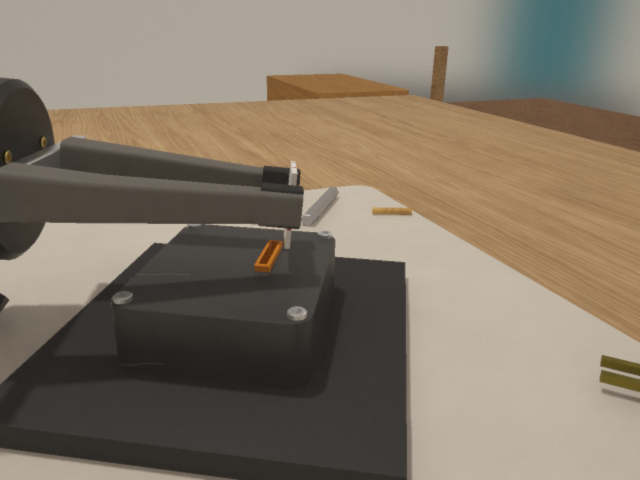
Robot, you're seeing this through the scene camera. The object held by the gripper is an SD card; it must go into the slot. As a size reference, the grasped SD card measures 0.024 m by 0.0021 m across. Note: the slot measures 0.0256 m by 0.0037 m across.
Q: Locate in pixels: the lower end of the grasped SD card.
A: [286, 239]

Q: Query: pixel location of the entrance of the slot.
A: [269, 252]

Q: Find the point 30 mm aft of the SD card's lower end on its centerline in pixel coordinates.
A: [293, 171]

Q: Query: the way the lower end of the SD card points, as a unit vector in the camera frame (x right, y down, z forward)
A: [-0.11, 0.94, 0.31]

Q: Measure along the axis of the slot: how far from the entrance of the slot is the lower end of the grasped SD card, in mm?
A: 6.4 mm

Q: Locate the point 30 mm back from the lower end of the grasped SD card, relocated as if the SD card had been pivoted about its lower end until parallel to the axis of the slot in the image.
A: [286, 172]

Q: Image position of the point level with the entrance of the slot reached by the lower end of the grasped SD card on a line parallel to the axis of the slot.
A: [286, 253]

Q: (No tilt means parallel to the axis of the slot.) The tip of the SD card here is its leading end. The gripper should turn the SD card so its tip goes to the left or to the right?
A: So the tip goes to the right.

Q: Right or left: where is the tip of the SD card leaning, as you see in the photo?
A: left

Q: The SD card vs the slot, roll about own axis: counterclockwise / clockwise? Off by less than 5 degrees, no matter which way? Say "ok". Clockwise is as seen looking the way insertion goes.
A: counterclockwise

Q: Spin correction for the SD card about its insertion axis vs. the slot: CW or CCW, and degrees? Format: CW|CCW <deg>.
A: CW 12

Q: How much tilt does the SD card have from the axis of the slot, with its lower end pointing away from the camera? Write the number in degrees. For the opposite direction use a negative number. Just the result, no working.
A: -3

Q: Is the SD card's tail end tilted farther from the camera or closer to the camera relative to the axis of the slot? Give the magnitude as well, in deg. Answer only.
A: farther, 3 degrees
